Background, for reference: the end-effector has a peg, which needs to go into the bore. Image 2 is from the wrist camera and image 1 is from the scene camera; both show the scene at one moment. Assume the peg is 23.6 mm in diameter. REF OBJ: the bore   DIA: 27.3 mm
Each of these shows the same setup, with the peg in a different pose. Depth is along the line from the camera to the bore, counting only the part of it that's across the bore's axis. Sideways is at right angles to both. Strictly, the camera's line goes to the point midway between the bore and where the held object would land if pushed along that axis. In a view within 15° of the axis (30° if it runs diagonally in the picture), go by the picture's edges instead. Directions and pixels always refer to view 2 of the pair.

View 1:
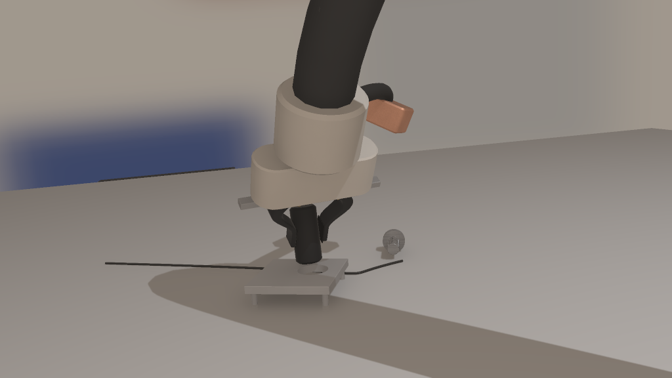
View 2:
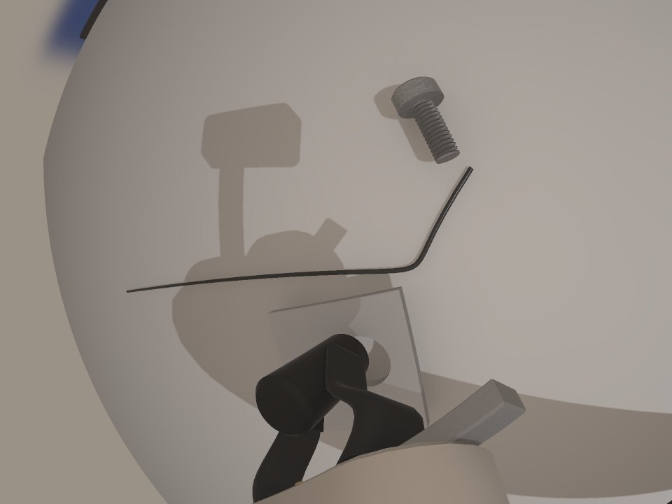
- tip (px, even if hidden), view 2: (346, 356)
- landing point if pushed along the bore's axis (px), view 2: (351, 351)

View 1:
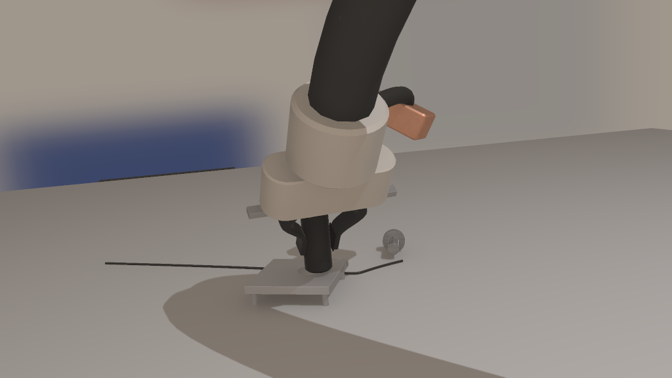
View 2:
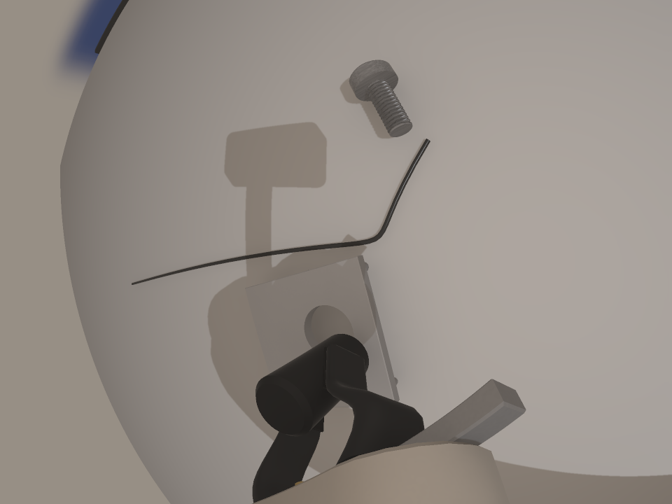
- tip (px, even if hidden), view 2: (346, 356)
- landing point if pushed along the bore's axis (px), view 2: (350, 353)

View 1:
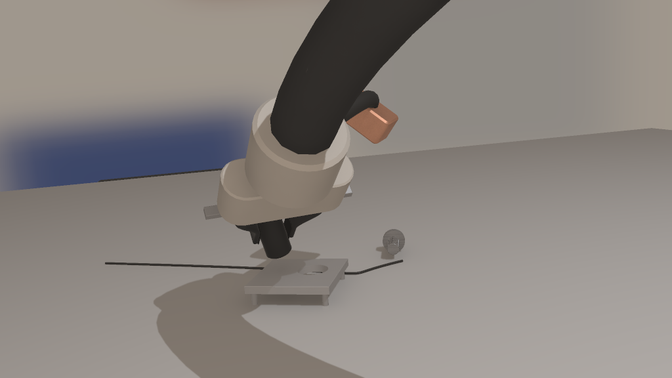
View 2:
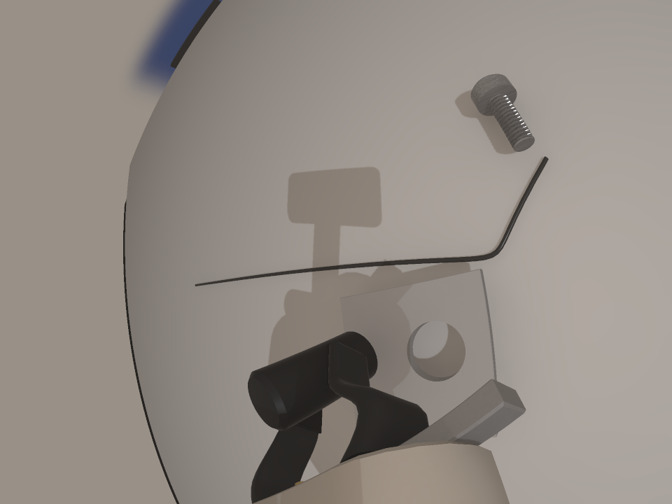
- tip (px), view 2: (359, 354)
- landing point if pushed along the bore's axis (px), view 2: (375, 349)

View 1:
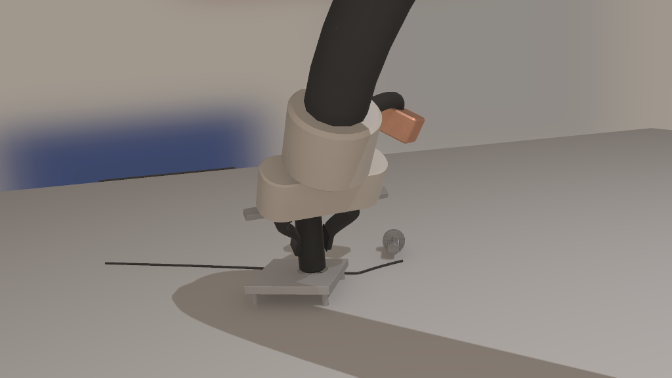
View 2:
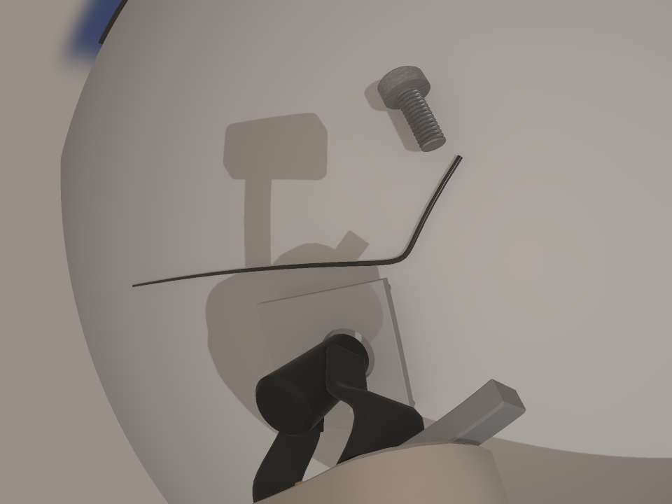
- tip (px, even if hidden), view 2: (346, 356)
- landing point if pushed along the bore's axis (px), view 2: (346, 356)
